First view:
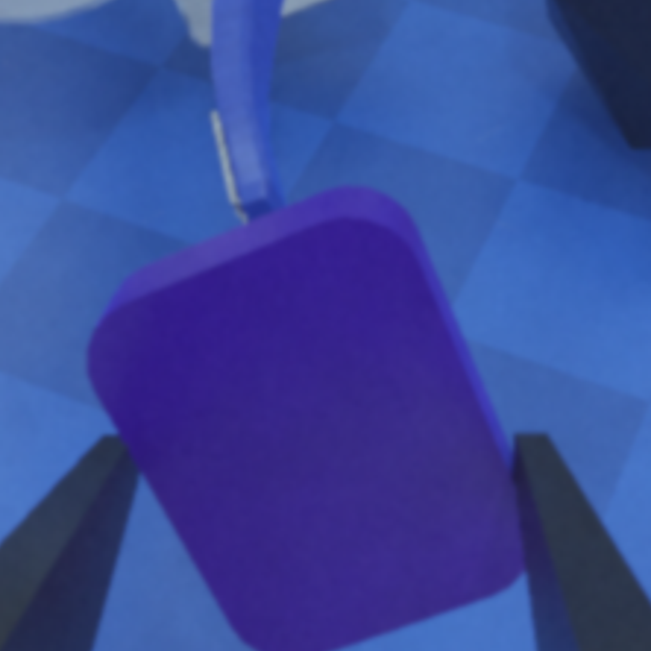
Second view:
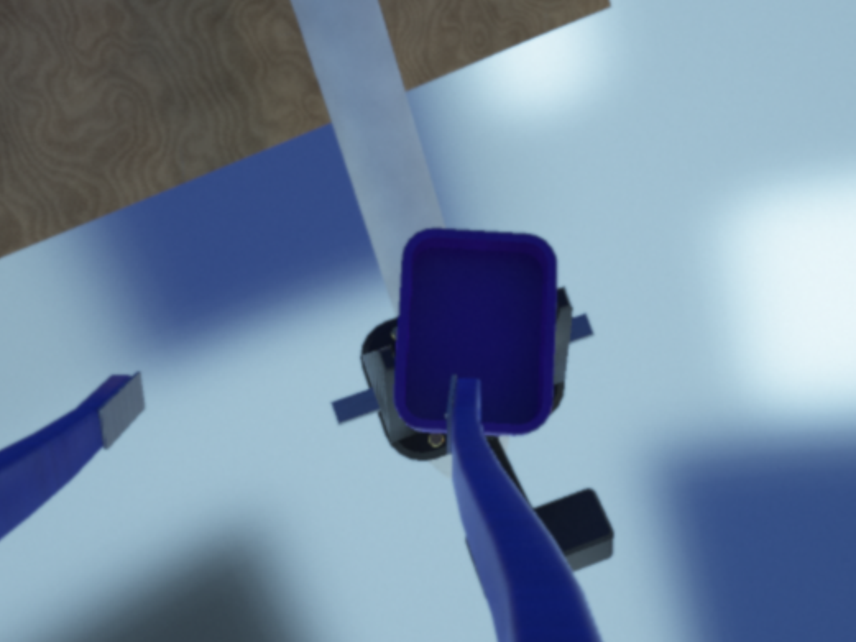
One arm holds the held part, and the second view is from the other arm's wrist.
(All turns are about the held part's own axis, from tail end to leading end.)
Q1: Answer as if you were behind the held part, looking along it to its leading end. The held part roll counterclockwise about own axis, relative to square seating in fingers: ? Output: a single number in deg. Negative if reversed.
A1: 22

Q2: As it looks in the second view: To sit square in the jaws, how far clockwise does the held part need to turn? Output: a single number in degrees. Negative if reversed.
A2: -22

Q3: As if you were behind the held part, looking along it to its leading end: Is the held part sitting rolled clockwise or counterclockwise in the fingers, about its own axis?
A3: Counterclockwise
